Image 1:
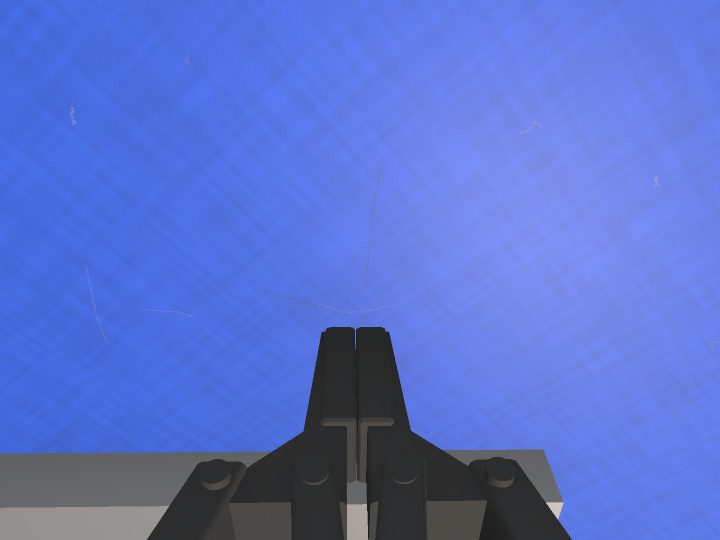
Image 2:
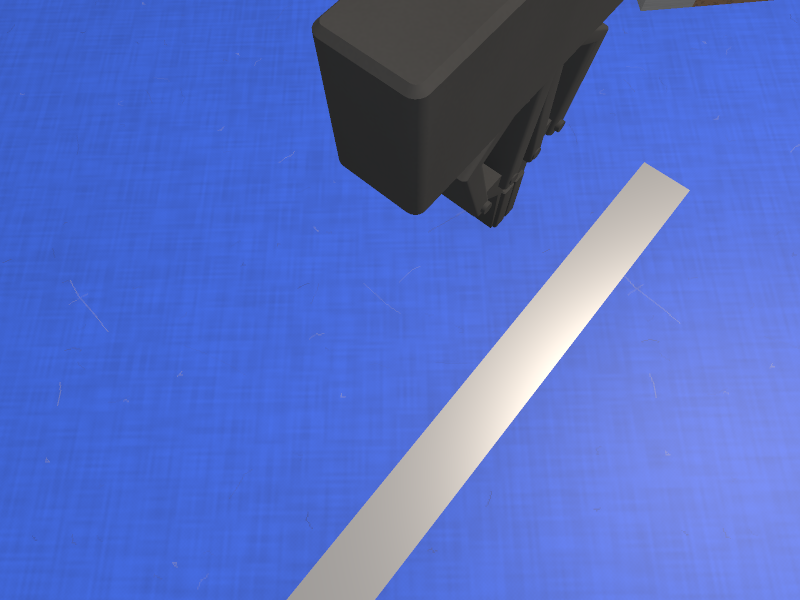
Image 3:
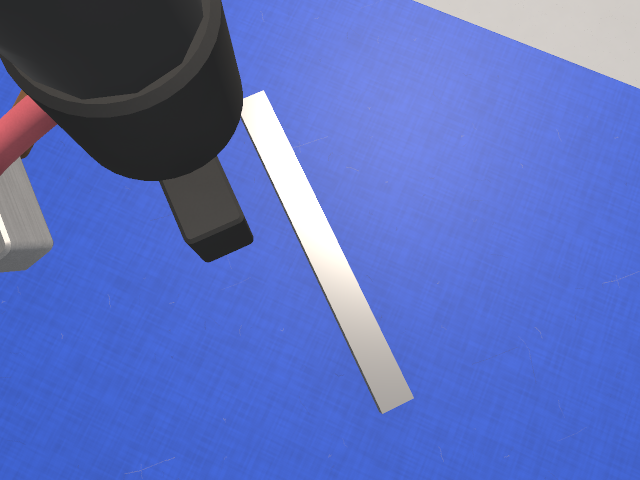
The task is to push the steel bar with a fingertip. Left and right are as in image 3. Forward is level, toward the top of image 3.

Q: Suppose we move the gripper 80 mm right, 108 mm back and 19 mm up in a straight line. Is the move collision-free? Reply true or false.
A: true
